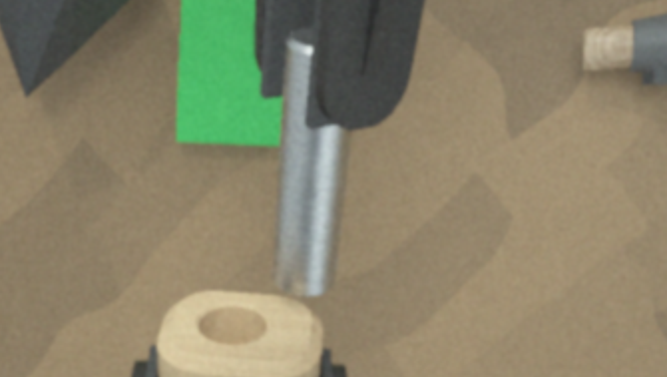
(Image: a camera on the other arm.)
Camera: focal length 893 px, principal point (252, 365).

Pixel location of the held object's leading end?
(303, 281)
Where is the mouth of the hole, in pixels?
(233, 322)
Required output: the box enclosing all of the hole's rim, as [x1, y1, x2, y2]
[198, 303, 267, 342]
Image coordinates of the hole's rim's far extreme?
(234, 303)
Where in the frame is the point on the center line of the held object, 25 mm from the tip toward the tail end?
(314, 147)
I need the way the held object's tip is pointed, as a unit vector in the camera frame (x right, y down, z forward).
[-0.04, 0.78, 0.62]
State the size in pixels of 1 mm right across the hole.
5.9
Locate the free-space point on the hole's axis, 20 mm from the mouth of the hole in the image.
(234, 216)
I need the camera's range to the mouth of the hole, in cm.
15.1 cm
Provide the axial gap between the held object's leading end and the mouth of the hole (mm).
3.2 mm
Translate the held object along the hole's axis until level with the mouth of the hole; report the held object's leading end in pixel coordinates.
(302, 296)
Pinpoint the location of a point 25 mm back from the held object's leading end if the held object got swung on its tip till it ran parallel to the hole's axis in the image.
(313, 146)
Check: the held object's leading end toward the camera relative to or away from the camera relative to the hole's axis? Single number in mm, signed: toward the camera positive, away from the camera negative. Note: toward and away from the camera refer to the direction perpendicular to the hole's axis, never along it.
-8.9
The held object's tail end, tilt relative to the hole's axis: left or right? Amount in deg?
Right, 1°
